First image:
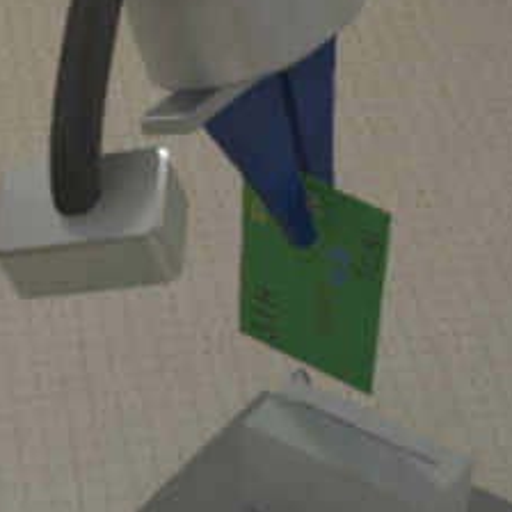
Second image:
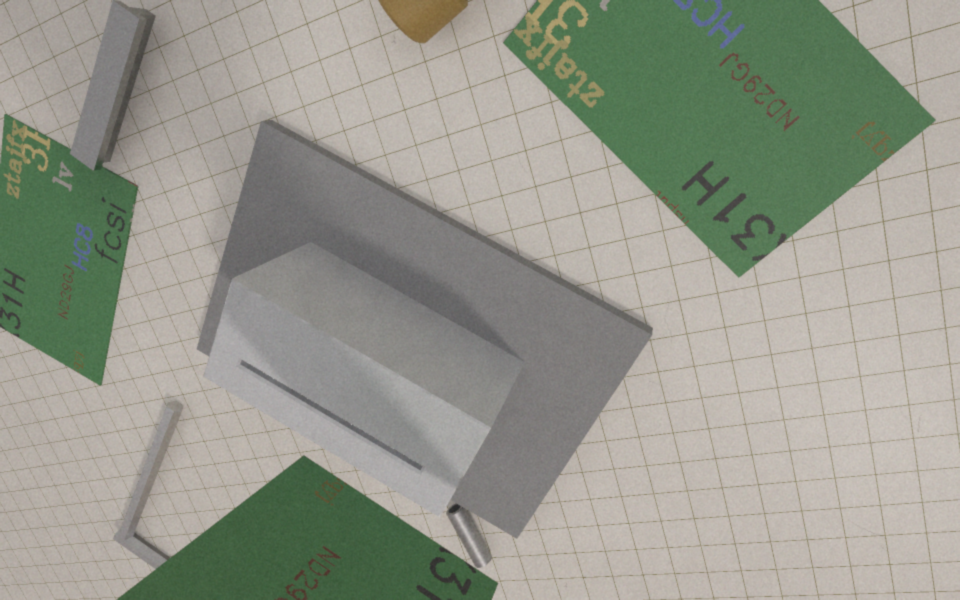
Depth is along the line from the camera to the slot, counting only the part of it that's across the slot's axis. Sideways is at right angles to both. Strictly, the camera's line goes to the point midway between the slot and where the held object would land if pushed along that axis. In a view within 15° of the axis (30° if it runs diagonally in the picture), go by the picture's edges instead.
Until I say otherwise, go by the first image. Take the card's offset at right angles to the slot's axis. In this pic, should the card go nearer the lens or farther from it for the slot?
Nearer
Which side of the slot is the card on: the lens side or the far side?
the far side
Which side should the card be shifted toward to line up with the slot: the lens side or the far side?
the lens side
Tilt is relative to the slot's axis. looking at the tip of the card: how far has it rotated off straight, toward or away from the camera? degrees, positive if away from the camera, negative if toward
+9°
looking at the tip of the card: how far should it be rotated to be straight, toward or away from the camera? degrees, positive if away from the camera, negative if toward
-9°
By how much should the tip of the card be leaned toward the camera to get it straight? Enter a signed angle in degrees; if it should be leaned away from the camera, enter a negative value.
9°
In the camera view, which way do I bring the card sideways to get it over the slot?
To the right
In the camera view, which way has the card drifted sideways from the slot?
To the left
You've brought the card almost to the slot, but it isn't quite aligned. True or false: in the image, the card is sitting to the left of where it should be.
True
